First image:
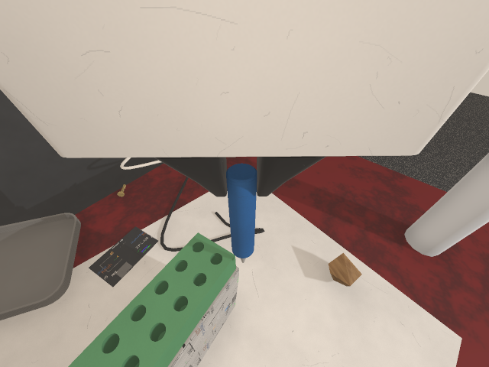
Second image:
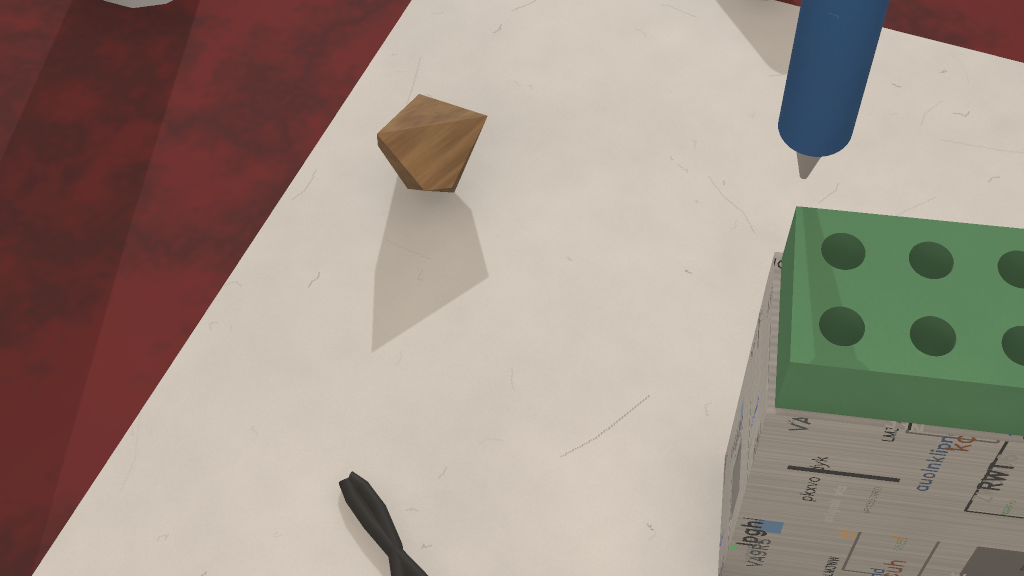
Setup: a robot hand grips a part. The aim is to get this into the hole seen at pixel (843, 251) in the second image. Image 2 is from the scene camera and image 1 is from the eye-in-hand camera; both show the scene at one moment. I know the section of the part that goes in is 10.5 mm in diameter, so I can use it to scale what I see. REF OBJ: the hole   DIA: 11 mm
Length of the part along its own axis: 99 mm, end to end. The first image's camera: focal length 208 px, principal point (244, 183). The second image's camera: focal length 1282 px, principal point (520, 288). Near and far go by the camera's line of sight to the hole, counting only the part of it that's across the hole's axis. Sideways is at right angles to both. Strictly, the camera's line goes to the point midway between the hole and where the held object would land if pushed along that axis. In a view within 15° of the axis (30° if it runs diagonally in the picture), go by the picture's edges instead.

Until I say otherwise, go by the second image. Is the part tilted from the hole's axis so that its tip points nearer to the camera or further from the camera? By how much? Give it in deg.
further, 1 deg
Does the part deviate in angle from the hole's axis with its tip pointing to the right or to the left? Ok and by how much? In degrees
right, 1 deg
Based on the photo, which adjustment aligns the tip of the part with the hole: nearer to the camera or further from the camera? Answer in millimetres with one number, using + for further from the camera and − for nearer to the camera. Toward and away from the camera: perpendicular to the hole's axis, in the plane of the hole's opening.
-19
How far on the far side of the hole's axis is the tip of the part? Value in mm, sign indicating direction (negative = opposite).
19
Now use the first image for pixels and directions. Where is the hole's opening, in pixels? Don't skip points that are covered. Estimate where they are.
(216, 258)
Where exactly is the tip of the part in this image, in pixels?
(243, 261)
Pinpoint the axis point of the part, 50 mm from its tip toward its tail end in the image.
(242, 225)
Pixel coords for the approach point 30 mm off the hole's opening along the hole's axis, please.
(212, 239)
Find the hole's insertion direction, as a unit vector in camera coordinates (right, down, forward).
[0.01, 0.75, 0.66]
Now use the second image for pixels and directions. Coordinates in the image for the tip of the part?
(803, 175)
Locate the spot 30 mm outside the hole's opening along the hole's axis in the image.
(867, 182)
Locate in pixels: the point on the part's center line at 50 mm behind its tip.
(833, 49)
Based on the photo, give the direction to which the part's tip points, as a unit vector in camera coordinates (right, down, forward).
[0.06, 0.49, 0.87]
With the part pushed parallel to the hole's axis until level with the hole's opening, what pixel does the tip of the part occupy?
(803, 176)
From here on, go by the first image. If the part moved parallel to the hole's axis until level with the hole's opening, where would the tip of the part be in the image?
(243, 262)
